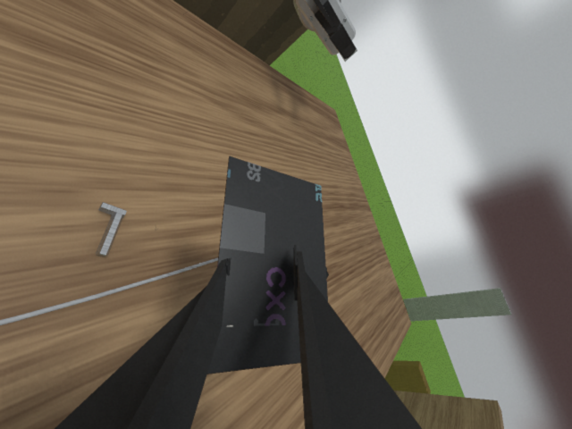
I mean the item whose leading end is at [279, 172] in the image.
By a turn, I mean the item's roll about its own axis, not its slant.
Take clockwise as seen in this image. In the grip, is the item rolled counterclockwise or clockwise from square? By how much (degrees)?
clockwise, 32°
